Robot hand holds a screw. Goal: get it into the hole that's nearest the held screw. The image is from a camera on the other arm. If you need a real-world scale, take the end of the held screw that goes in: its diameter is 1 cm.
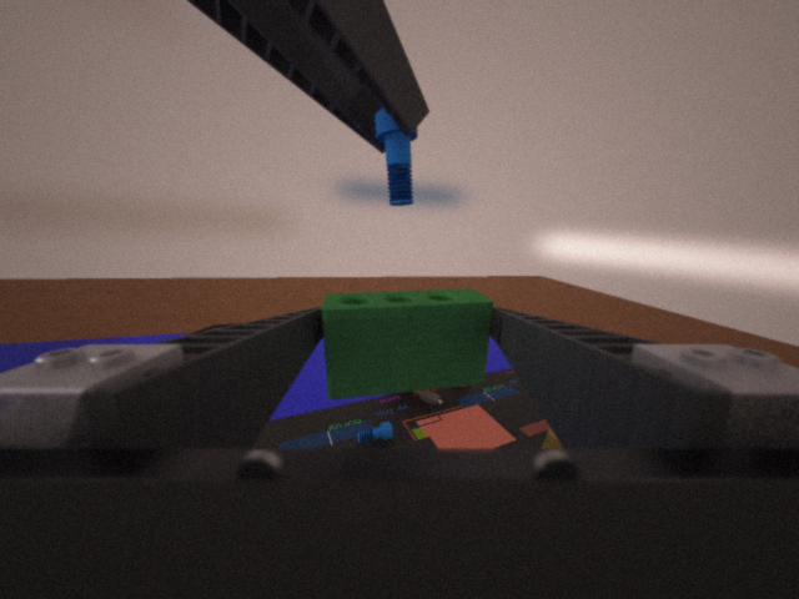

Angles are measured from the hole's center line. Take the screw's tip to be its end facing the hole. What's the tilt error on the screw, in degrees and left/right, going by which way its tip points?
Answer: 4.6° right
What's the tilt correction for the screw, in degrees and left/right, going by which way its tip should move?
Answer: 4.6° left
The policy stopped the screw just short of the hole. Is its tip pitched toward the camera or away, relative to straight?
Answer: Its tip is pitched toward the camera.
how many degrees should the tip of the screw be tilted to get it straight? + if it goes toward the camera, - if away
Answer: -6.4°
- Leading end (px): [401, 204]
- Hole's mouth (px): [399, 297]
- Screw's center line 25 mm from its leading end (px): [397, 135]
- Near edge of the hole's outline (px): [399, 301]
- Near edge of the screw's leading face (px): [401, 202]
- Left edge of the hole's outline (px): [386, 297]
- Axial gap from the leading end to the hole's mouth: 38.2 mm
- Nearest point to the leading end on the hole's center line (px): [401, 204]
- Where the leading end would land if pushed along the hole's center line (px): [400, 297]
